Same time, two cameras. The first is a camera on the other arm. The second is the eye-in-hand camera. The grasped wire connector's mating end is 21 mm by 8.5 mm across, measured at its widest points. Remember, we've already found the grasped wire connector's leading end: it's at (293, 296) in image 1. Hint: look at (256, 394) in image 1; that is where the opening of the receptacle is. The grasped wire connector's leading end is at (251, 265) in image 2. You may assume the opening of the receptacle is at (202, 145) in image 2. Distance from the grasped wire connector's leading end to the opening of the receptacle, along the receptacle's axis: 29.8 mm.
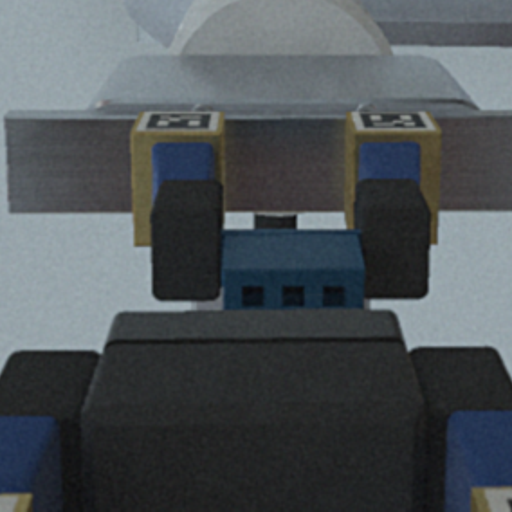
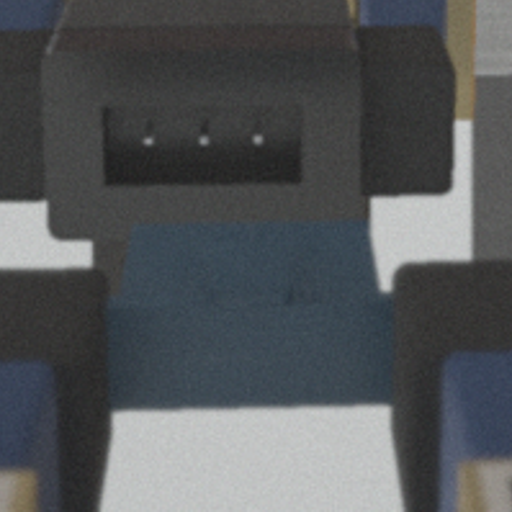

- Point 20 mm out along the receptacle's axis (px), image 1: (256, 324)
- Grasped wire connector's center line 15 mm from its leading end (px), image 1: (291, 259)
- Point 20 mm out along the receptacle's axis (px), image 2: (195, 220)
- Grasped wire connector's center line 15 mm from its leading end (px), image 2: (251, 347)
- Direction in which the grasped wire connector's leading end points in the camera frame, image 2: [-0.05, -0.21, 0.98]
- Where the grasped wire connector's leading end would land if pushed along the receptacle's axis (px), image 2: (252, 145)
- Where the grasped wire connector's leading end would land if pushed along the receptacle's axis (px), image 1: (300, 392)
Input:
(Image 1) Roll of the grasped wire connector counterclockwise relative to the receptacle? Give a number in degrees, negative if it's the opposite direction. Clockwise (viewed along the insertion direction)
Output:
0
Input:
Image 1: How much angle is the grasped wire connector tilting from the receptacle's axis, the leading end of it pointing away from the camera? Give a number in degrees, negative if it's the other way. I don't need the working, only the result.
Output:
0
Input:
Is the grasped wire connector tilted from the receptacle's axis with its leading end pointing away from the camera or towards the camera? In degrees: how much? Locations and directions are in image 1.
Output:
0°
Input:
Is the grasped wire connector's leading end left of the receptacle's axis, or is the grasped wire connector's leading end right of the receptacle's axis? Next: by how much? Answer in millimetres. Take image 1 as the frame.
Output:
Right, 5 mm
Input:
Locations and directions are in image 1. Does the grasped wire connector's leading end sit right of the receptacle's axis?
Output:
Yes
